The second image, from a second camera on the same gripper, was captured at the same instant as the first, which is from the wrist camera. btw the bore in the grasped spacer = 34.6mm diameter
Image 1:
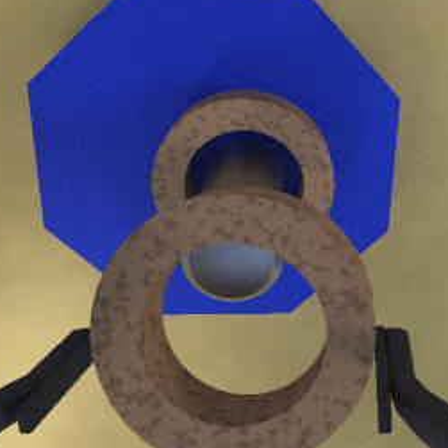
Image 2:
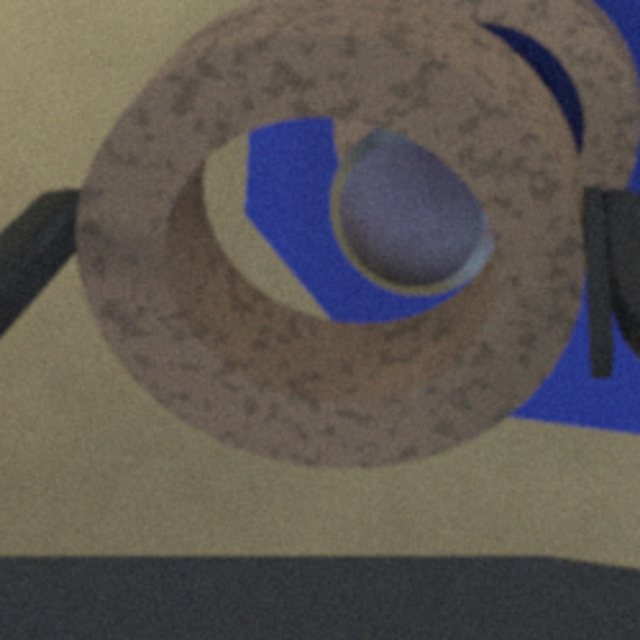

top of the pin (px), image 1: (232, 261)
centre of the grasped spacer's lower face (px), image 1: (246, 313)
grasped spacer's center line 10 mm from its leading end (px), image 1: (235, 330)
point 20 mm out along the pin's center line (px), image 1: (223, 312)
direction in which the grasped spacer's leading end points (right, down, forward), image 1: [0.00, -0.08, 1.00]
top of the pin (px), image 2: (410, 214)
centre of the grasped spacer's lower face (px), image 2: (354, 197)
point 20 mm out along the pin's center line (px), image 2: (360, 276)
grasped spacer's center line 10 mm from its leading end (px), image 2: (336, 250)
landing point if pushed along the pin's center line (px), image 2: (384, 168)
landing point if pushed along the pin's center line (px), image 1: (249, 283)
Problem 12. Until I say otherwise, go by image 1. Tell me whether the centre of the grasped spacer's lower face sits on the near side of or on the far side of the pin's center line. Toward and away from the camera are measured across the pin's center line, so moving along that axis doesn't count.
far side
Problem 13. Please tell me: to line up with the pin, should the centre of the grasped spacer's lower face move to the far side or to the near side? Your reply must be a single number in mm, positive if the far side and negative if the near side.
-5.1
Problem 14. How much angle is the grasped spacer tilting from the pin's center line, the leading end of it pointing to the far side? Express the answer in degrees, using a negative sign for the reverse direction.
14
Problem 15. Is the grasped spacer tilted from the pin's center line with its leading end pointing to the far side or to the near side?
far side
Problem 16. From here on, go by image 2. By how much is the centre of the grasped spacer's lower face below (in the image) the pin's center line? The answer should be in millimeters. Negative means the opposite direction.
-5.8
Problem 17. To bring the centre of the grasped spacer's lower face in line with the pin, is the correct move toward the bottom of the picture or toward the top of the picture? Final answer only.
down
